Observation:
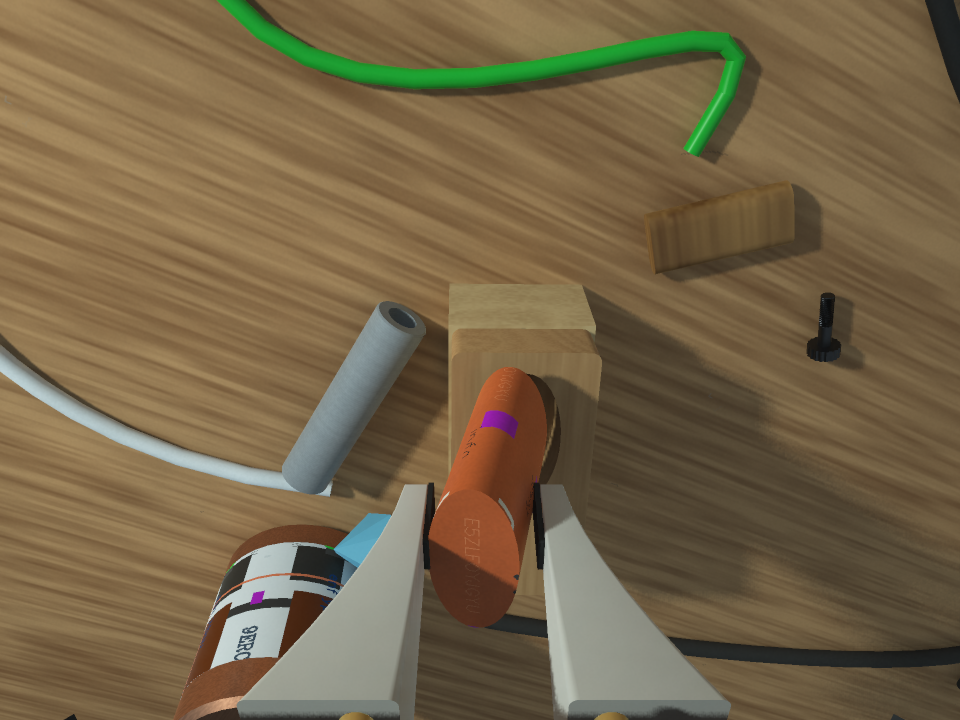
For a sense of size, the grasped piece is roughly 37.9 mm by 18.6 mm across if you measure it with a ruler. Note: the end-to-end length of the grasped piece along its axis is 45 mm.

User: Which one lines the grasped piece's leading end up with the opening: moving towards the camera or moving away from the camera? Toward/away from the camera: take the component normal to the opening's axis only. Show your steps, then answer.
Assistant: Leading end at [509, 431], opening at [522, 440]
Gap along the axis ≈ 6.3 mm
Pushed straight in, it lands at [508, 418]
Its miss has a component of 23.4 px towards the camera
Scale that way ≈ 3.29 px/mm
Offset = 23.4 / 3.29 = 7.1 mm
=> away
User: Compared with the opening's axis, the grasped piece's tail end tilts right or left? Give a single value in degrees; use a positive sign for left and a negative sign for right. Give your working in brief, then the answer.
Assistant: Leading end at [509, 431]
30 mm back along its center line: [487, 512]
If it were straight, that would be at [519, 504]
The difference has a component of 33.0 px left
At about 4.66 px/mm, that's 33.0 / 4.66 = 7.1 mm
Its tail end leans asin(7.1 / 30) = 14° that way, so its leading end points right
=> 14
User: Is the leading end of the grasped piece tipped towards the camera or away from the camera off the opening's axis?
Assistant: towards
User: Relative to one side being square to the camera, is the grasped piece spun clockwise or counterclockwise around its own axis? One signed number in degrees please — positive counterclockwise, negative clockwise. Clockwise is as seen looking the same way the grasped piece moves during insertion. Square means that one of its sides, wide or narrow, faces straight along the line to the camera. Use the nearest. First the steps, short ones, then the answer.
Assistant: Across its leading end, its midline runs from [473, 427] to [546, 435]
Square to the camera, that would run from [474, 421] to [545, 441]
So it's rolled about 12° counterclockwise
=> 12
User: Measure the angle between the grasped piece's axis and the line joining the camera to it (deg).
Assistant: 37
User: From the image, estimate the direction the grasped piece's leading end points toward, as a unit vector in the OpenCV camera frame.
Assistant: [0.19, -0.50, 0.84]
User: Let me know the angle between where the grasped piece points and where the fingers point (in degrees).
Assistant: 11
